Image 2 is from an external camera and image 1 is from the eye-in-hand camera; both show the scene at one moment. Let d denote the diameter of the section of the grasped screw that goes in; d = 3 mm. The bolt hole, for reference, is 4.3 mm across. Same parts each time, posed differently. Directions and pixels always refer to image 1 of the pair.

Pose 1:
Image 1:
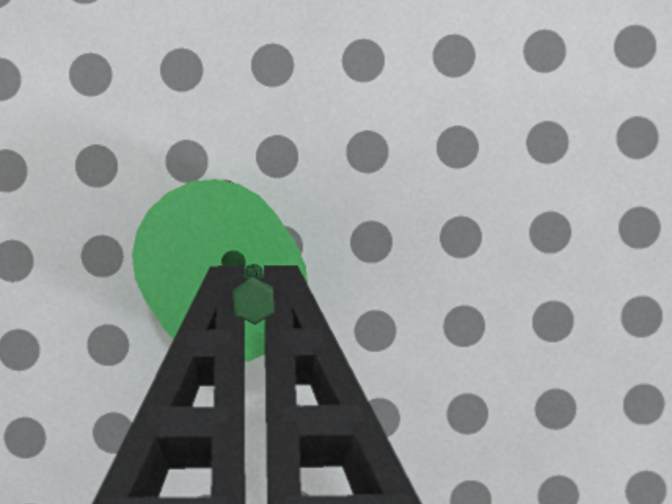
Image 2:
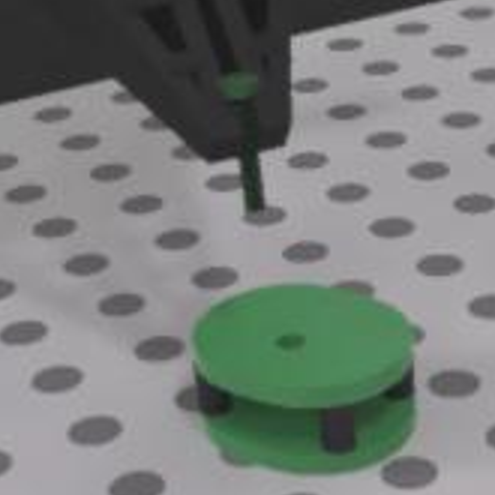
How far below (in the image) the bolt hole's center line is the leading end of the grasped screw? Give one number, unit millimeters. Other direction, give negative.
-0.2
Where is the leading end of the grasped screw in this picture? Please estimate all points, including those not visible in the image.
(253, 273)
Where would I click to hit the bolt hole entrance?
(233, 262)

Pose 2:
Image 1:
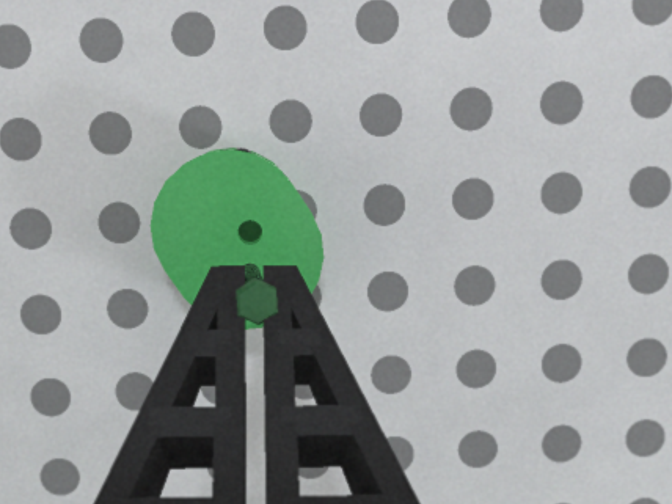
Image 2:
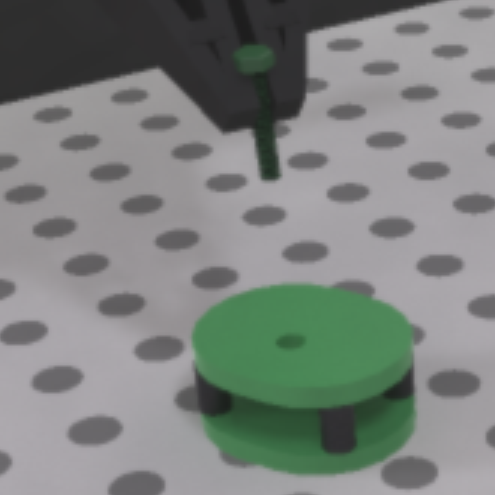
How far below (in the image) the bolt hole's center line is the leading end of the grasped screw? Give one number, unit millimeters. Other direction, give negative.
+2.3
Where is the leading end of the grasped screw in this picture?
(249, 273)
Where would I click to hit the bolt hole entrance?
(250, 232)

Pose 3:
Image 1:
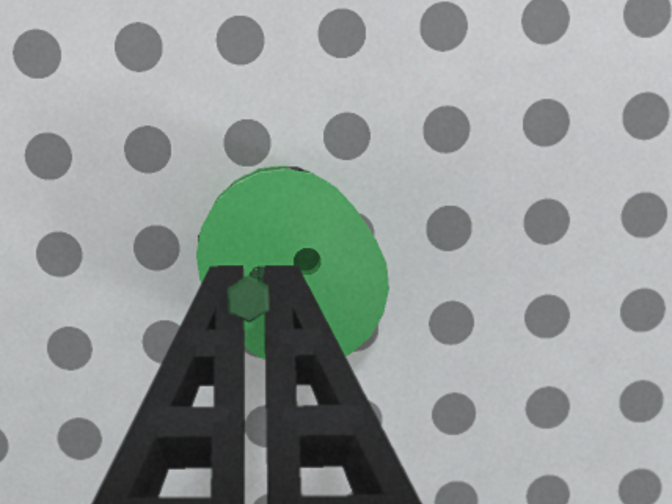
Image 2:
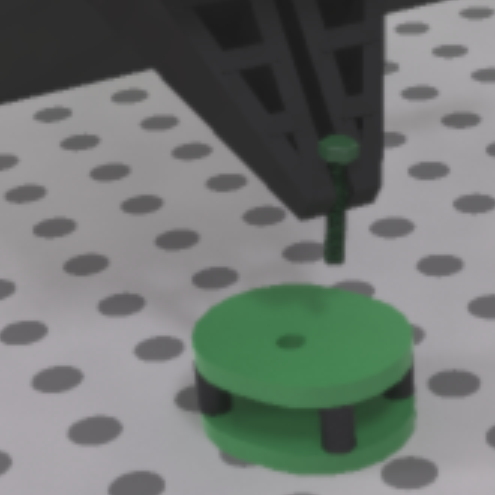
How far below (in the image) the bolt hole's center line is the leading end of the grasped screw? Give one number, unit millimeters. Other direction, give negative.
+0.2
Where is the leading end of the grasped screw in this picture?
(260, 276)
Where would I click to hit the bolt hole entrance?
(307, 261)

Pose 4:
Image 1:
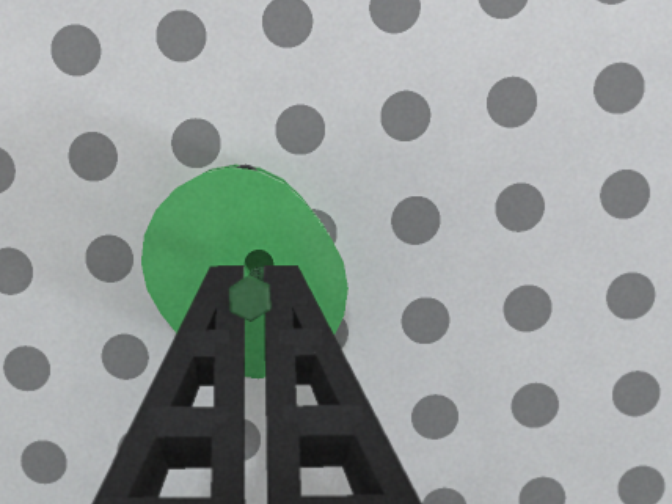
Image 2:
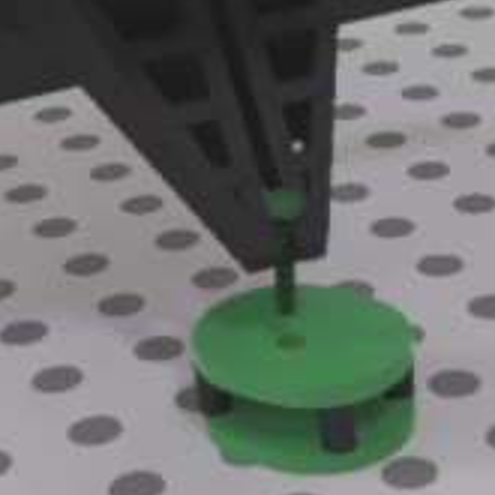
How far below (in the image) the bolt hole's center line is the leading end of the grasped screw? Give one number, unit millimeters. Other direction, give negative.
+1.1
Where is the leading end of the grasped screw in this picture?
(259, 276)
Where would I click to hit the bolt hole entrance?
(258, 264)

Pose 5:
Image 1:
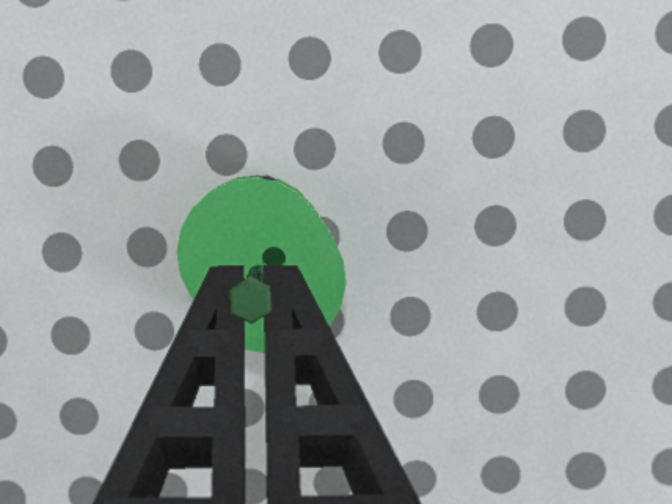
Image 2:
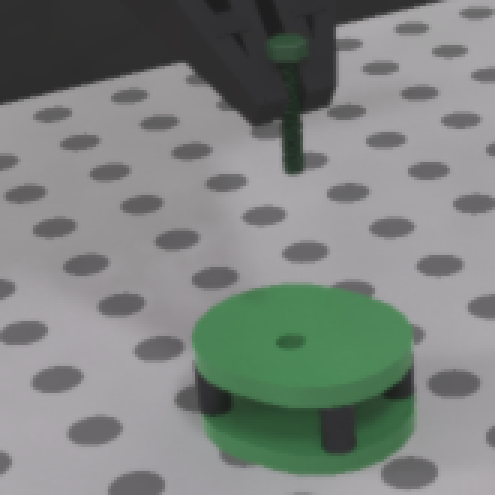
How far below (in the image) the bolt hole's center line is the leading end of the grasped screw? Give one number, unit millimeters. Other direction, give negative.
-2.0
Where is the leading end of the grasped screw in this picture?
(258, 274)
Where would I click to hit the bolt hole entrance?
(273, 258)
